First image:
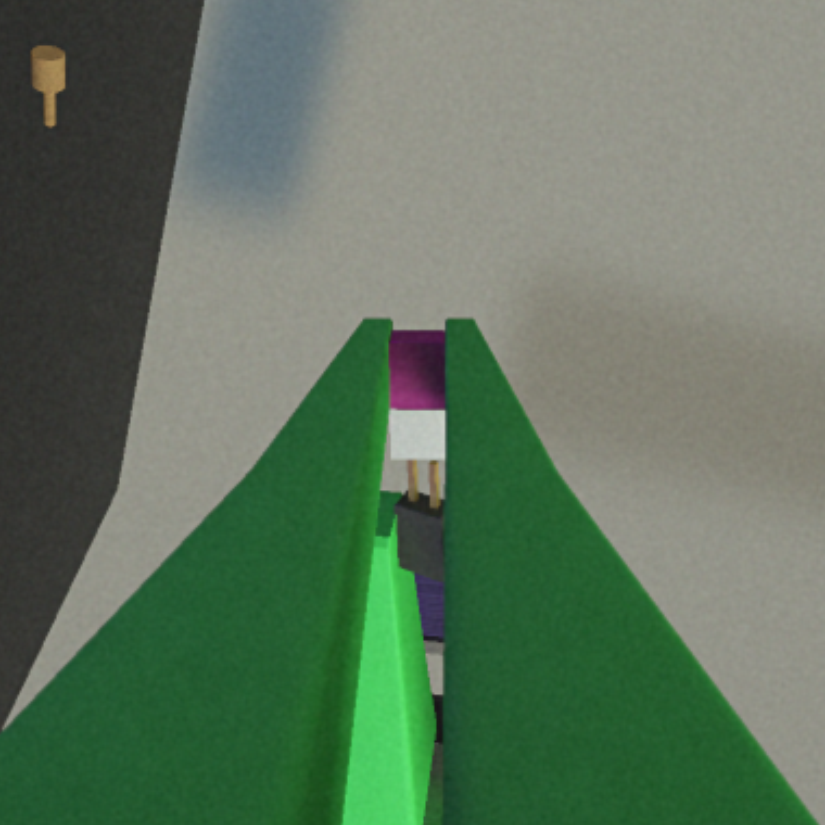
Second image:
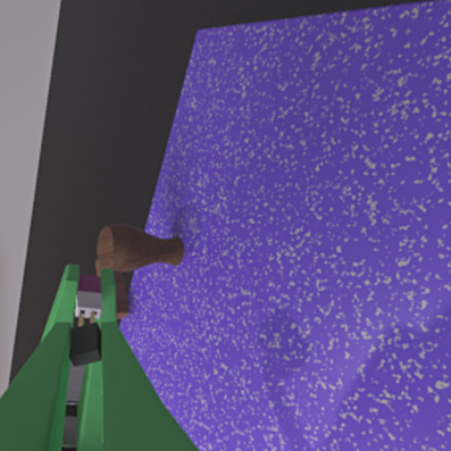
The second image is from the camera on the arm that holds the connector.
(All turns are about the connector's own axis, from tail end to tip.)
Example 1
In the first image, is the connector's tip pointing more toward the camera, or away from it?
Toward

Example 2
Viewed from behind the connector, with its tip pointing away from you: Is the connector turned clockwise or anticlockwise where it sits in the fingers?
Anticlockwise
